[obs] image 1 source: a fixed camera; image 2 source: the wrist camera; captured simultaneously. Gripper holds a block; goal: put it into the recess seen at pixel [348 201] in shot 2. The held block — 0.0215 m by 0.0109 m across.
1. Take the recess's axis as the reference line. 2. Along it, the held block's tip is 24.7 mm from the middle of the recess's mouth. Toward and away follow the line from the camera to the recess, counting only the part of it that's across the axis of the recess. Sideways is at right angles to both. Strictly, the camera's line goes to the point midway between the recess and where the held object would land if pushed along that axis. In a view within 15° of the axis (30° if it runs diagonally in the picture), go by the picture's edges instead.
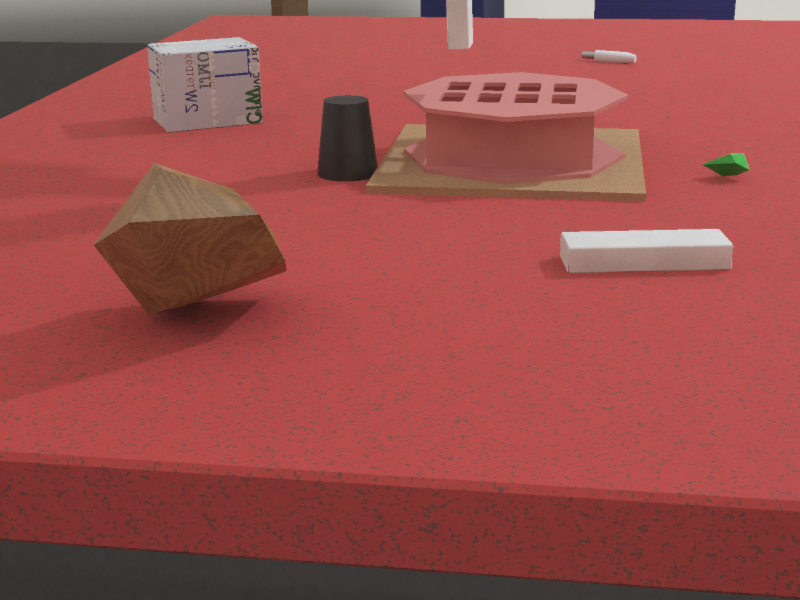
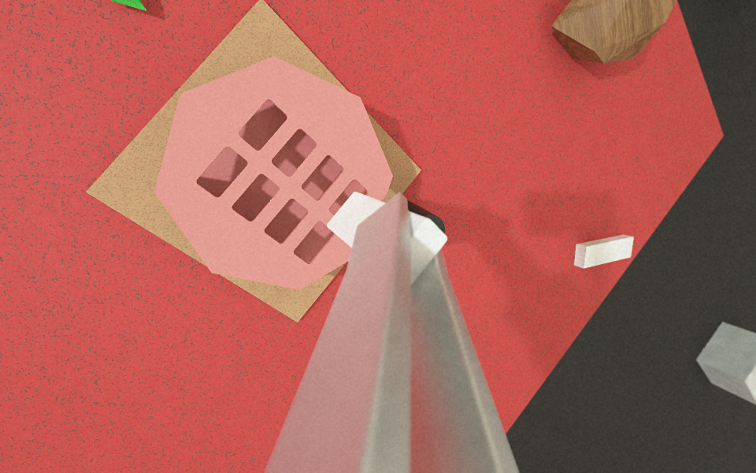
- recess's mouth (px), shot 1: [452, 97]
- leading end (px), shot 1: [460, 46]
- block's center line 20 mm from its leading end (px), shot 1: [459, 6]
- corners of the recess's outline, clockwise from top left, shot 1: [443, 92], [466, 92], [462, 101], [438, 101]
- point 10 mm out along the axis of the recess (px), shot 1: [452, 77]
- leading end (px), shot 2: [348, 215]
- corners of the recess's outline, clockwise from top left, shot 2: [354, 177], [369, 192], [343, 223], [327, 210]
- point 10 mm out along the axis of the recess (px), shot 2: [354, 203]
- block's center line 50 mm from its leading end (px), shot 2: [394, 242]
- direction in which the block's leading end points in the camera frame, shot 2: [-0.39, -0.24, 0.89]
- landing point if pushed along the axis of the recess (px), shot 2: [335, 208]
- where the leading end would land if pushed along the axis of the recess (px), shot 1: [460, 94]
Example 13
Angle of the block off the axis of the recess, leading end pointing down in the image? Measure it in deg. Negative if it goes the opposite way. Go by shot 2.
-1
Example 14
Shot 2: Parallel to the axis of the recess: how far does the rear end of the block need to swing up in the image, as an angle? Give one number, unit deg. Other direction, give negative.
1
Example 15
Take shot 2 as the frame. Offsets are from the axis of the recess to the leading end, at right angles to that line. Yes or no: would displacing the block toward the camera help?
No
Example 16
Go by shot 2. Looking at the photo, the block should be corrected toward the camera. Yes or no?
No
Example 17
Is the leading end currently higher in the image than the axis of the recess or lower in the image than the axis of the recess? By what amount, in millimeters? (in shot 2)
lower, 7 mm
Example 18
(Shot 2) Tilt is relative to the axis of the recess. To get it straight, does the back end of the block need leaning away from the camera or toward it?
Toward the camera
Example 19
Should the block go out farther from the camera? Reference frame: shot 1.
No
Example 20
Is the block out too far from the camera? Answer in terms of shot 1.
Yes
